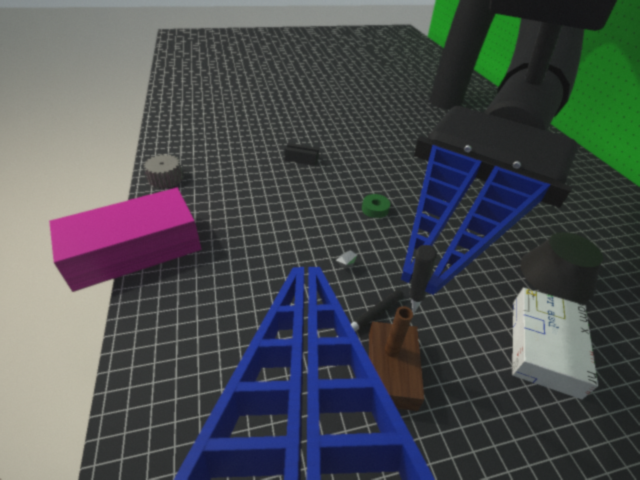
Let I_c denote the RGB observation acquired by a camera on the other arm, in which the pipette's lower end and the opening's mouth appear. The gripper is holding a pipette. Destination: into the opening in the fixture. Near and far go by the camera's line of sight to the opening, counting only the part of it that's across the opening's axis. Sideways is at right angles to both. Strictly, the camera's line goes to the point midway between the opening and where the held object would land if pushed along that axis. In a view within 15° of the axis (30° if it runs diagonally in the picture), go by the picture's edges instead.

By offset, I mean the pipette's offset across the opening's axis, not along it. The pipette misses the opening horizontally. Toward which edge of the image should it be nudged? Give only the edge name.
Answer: left

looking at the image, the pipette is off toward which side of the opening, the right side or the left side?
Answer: the right side

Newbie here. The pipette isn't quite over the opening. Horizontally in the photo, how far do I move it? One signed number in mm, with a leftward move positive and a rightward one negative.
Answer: +5.3 mm

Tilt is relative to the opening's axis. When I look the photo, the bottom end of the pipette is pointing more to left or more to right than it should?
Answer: right

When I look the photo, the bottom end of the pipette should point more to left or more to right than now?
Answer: left

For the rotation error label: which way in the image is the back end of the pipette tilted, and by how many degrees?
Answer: Left, 3°

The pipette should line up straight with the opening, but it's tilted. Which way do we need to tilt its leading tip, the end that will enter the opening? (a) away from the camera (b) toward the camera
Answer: b
